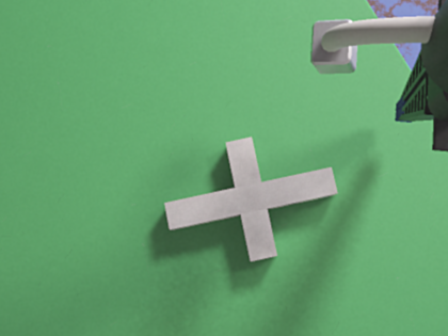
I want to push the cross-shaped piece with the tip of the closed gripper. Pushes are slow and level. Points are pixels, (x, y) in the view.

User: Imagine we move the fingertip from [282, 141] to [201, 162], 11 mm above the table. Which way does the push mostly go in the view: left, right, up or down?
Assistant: left

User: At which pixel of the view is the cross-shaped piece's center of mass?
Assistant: [251, 199]

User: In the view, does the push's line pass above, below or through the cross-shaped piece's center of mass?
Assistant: Above it

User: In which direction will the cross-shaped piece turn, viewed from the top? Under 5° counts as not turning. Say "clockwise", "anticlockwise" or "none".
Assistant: anticlockwise
